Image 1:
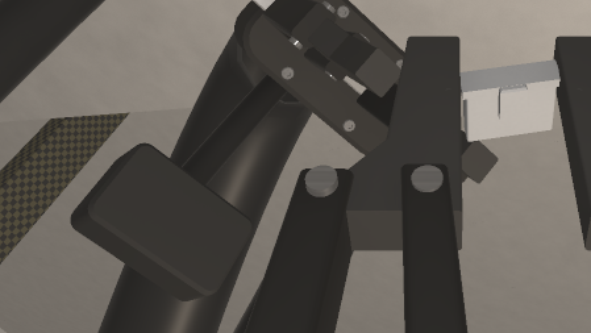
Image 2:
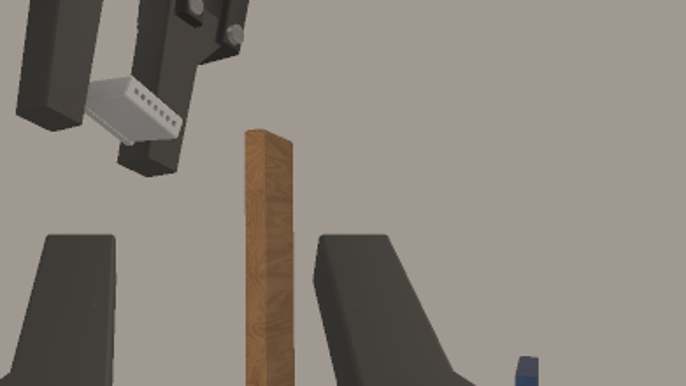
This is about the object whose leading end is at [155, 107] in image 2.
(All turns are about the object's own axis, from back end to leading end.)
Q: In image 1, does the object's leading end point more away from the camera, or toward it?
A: Away

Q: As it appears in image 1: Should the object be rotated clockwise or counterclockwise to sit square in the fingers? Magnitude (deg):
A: Clockwise, 9°

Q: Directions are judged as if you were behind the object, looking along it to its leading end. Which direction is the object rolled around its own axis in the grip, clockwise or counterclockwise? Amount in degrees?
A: Counterclockwise, 9°
